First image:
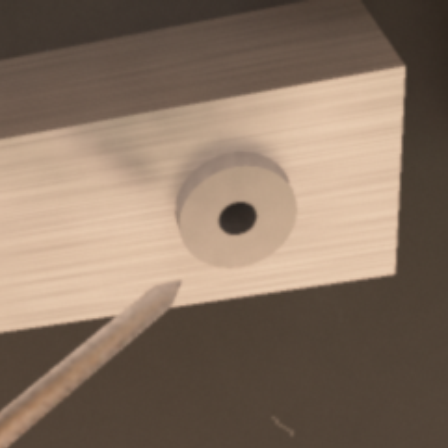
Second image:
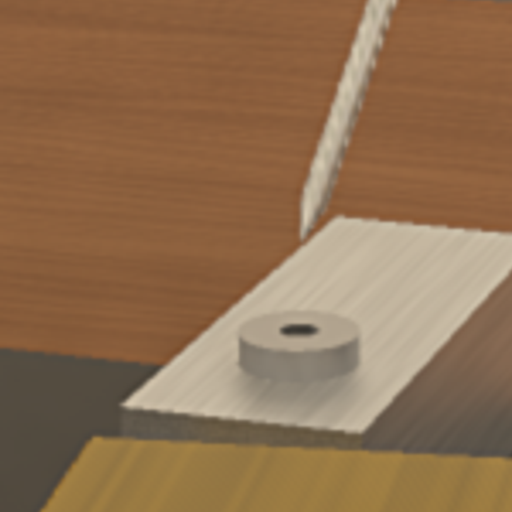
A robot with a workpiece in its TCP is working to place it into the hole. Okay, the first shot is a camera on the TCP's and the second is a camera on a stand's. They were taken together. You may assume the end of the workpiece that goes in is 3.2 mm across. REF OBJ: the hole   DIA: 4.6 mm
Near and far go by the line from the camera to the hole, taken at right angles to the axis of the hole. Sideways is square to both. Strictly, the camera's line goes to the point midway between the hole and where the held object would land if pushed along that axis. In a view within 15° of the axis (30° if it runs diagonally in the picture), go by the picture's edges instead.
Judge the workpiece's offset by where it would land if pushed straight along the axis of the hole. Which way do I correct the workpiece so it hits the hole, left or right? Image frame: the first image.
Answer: right

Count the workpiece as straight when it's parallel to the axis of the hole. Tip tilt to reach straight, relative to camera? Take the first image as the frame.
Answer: 16° toward the camera.

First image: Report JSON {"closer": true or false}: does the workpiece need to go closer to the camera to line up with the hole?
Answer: {"closer": true}

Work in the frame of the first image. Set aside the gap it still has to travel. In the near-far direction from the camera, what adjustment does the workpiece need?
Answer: Move it nearer the camera.

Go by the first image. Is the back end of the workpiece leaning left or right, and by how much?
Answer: Left, 31°

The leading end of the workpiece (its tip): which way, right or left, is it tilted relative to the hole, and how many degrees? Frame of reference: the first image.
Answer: Right, 31°
